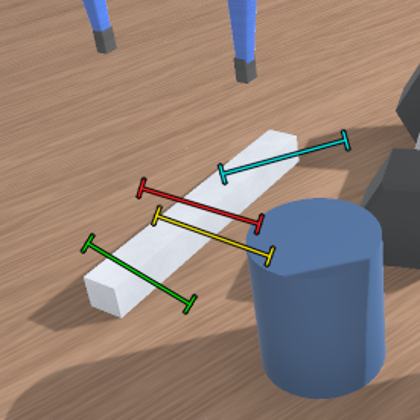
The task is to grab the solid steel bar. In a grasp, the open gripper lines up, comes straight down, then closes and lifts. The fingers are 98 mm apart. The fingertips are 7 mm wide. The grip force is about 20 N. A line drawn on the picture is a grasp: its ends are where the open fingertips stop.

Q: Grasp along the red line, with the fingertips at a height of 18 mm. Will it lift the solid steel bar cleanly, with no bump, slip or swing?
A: Yes.
